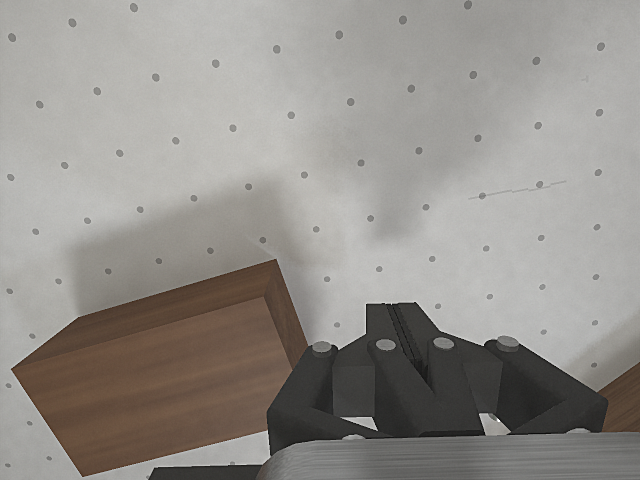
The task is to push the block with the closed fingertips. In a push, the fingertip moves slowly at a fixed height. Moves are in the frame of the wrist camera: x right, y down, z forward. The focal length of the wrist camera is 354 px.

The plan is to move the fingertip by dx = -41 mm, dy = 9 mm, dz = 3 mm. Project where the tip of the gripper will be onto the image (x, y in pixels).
[262, 349]

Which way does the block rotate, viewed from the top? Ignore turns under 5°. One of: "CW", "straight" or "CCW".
straight
